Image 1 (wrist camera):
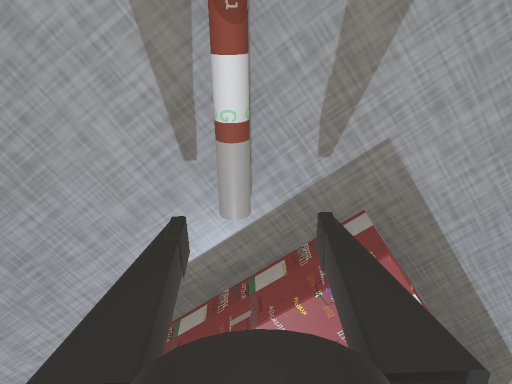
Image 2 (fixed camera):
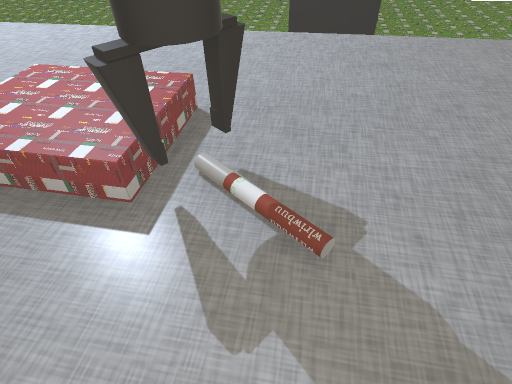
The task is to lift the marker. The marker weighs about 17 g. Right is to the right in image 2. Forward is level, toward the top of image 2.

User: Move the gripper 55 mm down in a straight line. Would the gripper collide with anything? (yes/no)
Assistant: yes
